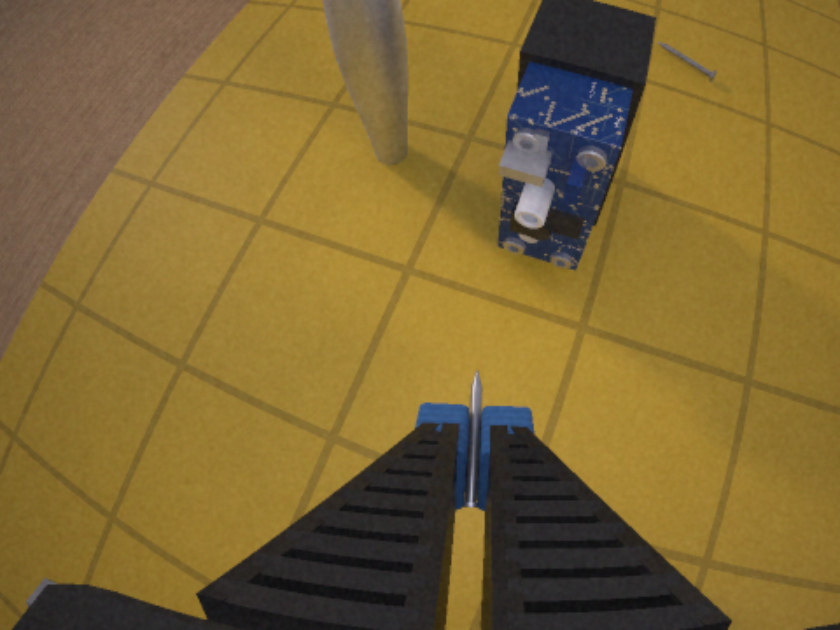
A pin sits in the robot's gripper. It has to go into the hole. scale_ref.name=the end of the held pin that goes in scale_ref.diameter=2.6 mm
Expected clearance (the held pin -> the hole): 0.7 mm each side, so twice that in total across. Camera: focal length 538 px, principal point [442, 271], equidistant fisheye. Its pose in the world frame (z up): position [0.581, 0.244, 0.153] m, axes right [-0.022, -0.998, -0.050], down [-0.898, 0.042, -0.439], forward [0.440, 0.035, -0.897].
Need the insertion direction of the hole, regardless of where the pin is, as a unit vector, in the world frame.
[0.93, -0.37, 0.00]

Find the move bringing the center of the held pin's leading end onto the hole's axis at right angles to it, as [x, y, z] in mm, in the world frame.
[0.0, 0.1, 1.8]

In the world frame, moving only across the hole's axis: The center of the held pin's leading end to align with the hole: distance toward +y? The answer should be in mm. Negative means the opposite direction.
+0.1

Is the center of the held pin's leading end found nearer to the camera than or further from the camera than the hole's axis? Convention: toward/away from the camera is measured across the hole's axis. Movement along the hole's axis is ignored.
further

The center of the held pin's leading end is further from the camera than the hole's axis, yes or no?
yes

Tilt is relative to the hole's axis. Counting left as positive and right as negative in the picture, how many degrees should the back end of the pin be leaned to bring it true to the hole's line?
17°
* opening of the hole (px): [528, 220]
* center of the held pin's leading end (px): [477, 370]
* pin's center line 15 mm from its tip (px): [474, 438]
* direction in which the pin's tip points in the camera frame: [0.06, -0.89, 0.44]
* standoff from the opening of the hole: 39.1 mm
